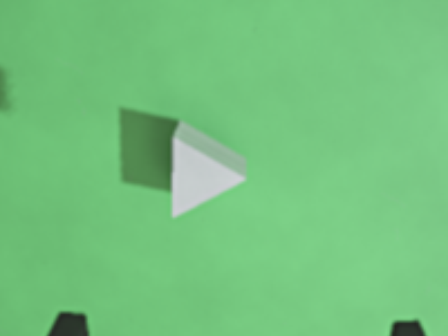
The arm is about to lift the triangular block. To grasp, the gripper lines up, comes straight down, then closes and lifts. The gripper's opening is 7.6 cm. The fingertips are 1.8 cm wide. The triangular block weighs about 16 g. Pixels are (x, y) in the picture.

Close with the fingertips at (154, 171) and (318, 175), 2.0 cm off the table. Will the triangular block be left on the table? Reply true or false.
false
